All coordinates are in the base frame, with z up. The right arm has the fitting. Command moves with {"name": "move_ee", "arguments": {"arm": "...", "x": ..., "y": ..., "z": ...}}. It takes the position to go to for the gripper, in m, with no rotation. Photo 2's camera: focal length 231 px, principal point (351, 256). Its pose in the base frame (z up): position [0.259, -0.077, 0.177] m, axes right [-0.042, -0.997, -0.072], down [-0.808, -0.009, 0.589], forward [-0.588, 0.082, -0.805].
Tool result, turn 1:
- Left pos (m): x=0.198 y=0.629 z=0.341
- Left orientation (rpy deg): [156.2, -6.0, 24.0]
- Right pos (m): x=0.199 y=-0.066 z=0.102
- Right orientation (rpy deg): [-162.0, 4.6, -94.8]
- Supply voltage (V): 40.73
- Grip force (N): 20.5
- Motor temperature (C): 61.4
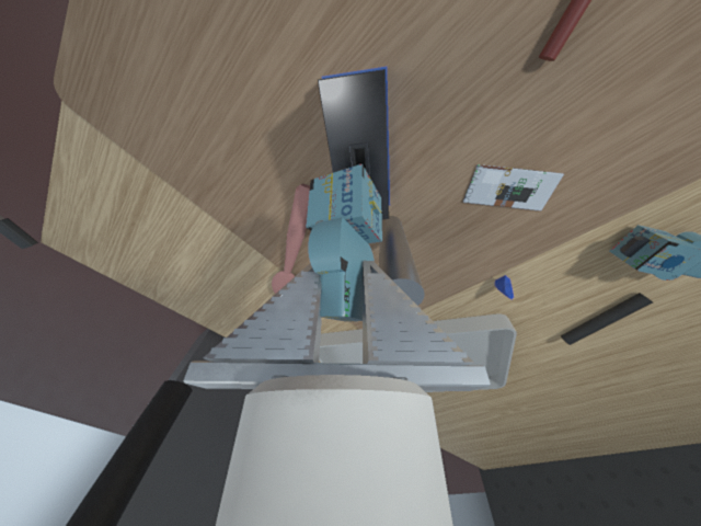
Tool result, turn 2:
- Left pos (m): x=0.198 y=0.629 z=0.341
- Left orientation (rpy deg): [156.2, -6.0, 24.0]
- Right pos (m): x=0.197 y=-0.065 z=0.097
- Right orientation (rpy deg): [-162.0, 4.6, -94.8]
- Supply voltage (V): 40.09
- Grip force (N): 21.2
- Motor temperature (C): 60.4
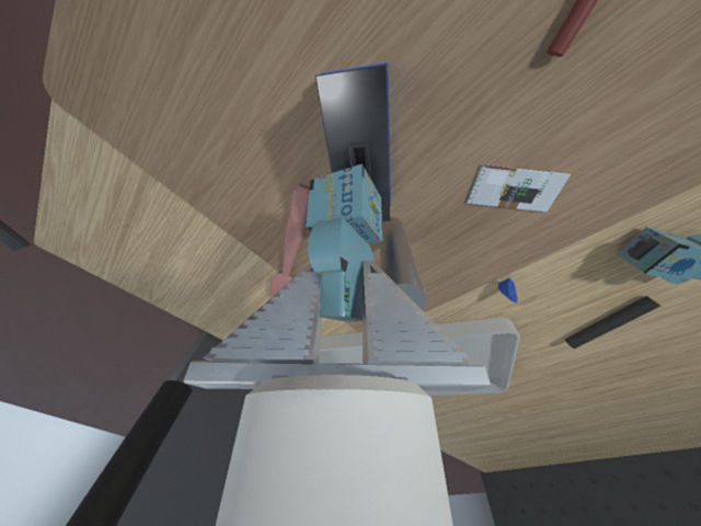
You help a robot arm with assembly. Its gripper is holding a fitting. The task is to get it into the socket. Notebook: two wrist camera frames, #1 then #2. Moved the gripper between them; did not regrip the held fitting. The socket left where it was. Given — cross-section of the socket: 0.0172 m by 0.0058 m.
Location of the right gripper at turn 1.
x=0.199 y=-0.066 z=0.102
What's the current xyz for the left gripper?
x=0.198 y=0.629 z=0.341
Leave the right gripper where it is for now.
{"name": "move_ee", "arguments": {"arm": "right", "x": 0.197, "y": -0.065, "z": 0.097}}
